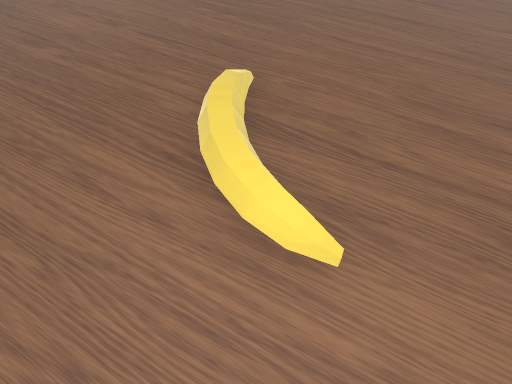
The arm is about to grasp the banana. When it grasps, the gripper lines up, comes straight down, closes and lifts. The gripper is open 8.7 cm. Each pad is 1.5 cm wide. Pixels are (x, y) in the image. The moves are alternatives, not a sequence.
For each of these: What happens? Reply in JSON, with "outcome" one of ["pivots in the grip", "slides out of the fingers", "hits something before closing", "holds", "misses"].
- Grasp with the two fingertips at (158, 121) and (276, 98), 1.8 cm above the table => {"outcome": "slides out of the fingers"}
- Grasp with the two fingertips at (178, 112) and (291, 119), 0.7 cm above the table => {"outcome": "holds"}
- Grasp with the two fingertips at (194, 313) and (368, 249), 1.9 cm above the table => {"outcome": "misses"}
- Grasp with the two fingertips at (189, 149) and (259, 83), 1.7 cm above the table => {"outcome": "slides out of the fingers"}
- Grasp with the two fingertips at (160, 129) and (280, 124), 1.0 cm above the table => {"outcome": "holds"}
